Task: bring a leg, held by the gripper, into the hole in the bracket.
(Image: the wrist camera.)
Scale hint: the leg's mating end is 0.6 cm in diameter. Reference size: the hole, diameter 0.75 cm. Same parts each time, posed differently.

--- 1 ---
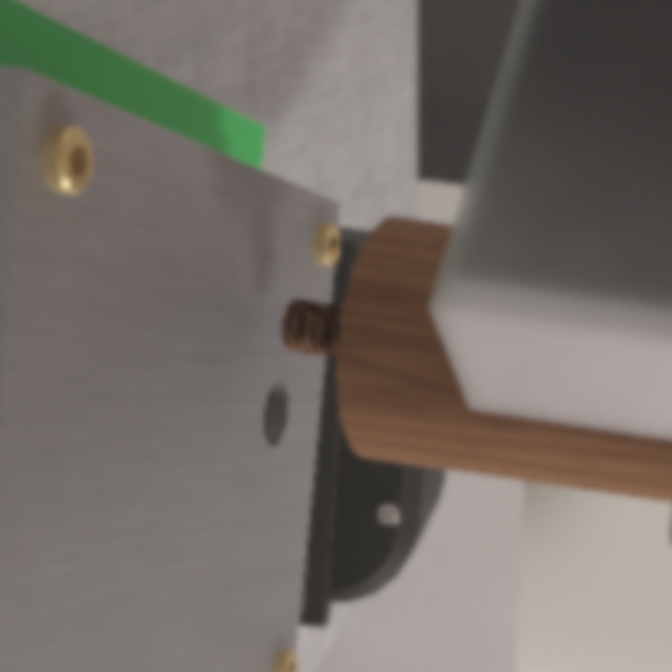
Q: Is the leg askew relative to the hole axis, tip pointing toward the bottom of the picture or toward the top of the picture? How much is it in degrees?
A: Up, 1.4°
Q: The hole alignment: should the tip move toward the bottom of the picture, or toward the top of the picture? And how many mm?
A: Down, 10.0 mm
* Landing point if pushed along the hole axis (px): (264, 320)

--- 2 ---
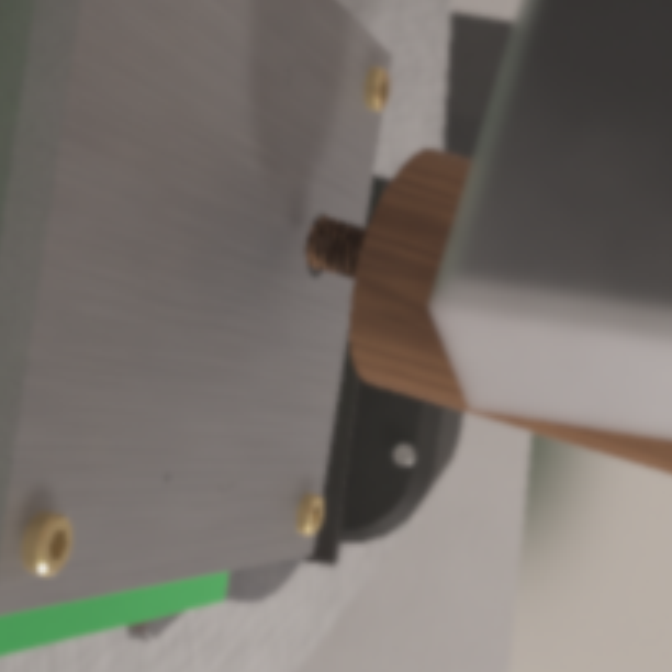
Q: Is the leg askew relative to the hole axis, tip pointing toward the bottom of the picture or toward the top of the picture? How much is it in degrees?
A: Up, 7.0°
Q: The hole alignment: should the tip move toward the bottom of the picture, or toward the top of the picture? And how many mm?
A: Down, 0.4 mm
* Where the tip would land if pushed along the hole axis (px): (297, 237)

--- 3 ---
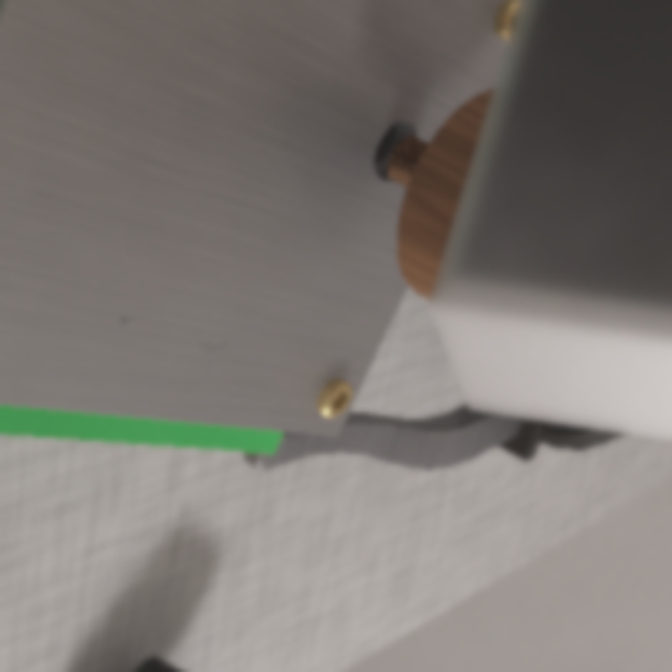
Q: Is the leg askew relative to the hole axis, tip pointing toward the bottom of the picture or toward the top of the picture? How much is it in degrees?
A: Up, 0.2°
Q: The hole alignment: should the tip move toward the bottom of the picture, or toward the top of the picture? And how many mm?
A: Up, 0.3 mm
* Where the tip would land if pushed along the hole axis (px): (396, 154)

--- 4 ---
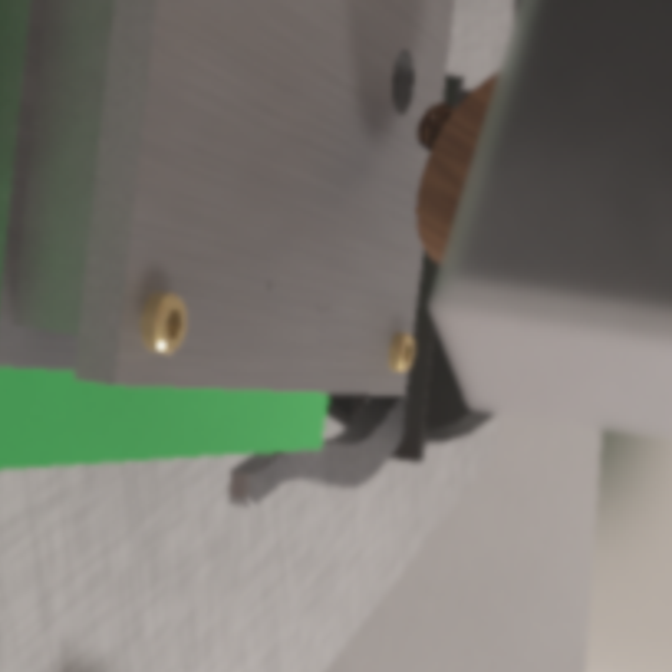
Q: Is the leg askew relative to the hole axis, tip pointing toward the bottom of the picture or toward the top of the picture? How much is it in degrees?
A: Up, 20.6°
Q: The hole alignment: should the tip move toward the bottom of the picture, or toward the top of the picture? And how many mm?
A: Up, 4.3 mm
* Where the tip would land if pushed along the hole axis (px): (401, 120)

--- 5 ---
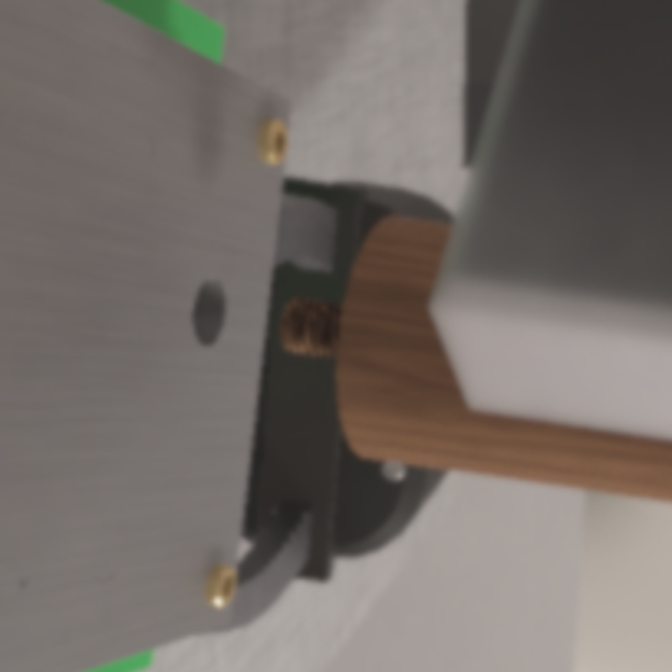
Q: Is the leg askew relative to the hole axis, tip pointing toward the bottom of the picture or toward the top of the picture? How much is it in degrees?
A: 0.0°
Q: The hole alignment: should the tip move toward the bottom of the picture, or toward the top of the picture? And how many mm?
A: 0.0 mm
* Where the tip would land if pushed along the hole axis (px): (209, 312)

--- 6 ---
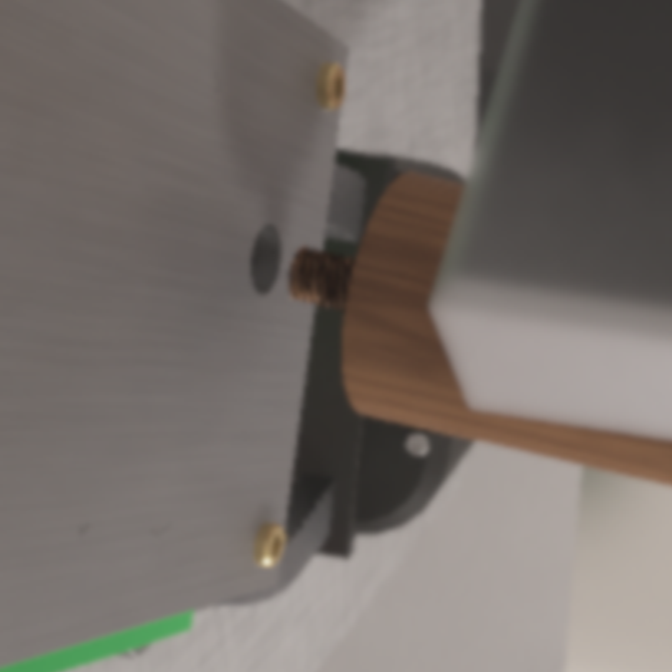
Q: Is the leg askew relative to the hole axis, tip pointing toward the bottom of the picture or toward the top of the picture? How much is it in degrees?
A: Up, 4.2°
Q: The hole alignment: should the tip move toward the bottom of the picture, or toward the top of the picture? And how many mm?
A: Up, 0.8 mm
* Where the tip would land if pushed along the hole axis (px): (275, 268)

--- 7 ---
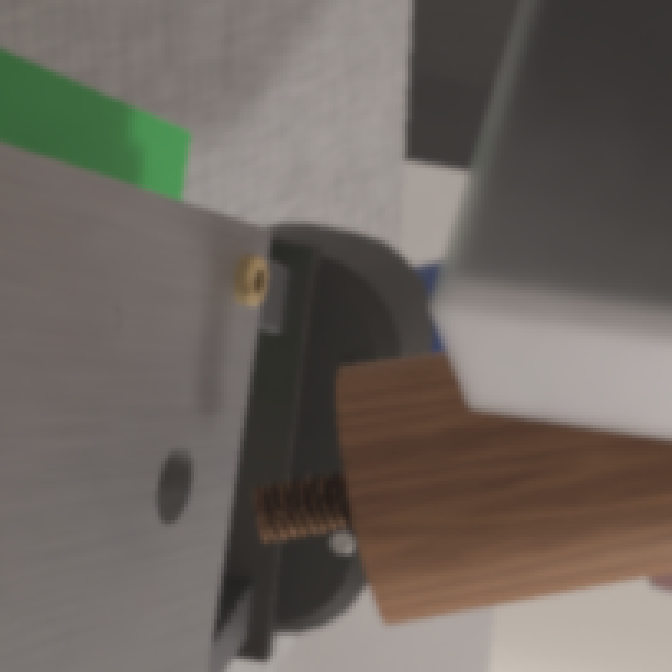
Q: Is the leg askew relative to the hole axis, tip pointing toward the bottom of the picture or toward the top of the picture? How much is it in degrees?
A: Down, 20.4°
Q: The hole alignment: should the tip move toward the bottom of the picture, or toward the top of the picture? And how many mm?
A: Up, 1.3 mm
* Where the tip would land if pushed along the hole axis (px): (204, 503)

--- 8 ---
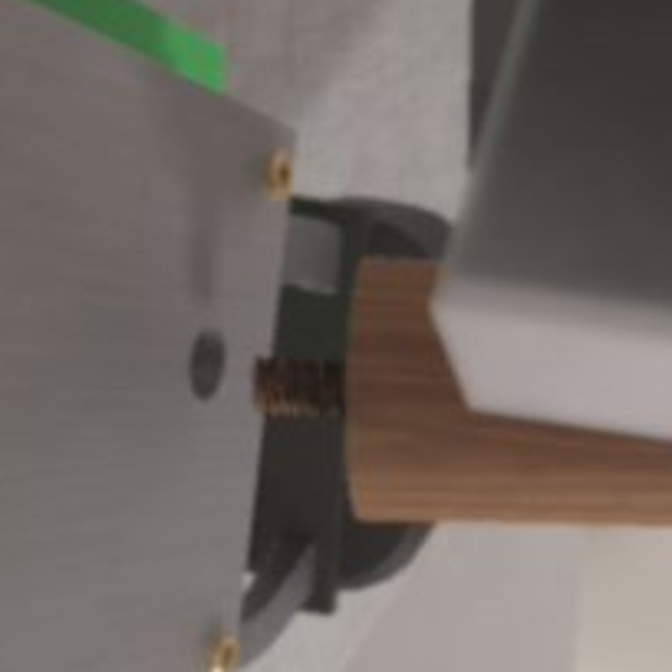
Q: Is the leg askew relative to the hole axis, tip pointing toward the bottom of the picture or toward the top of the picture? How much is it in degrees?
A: Down, 6.4°
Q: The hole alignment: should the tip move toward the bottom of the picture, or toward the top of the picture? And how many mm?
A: Up, 1.4 mm
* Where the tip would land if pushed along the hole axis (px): (203, 376)
